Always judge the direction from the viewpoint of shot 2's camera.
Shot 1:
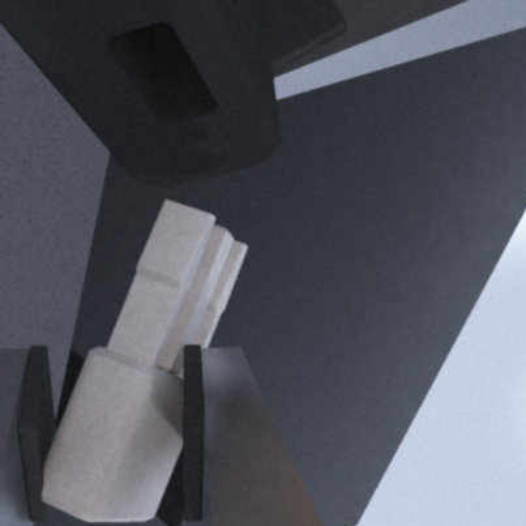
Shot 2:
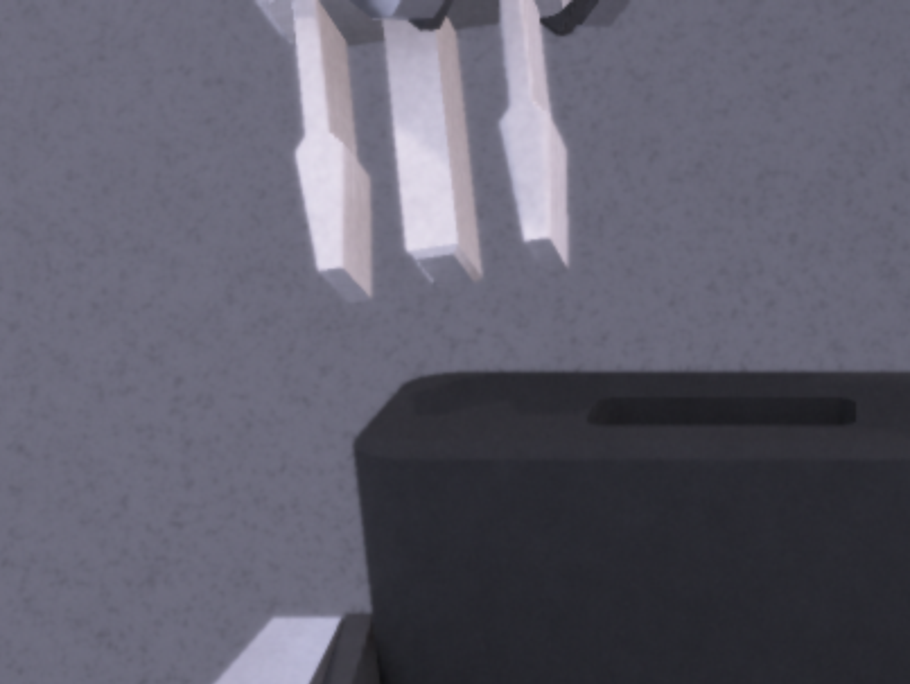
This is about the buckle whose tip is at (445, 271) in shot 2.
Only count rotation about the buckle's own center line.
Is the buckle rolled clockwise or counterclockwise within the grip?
clockwise
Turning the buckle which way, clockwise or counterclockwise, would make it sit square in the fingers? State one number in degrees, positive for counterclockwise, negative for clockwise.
22
